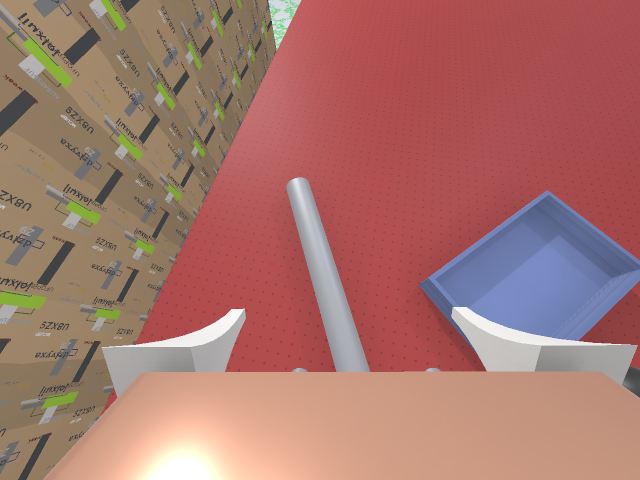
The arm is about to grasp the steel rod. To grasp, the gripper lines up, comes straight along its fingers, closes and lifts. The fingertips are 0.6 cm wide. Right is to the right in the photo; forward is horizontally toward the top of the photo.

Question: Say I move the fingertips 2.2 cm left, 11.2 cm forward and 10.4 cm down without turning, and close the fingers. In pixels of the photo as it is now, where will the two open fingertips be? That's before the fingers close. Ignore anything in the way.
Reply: [269, 215] and [359, 214]

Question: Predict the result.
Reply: It swings in the fingers, since they grip too far from its center of mass.

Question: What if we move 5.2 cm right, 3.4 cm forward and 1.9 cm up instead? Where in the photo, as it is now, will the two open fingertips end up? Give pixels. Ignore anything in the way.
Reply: [357, 229] and [575, 225]

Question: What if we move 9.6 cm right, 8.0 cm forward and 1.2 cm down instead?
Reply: [415, 185] and [567, 182]
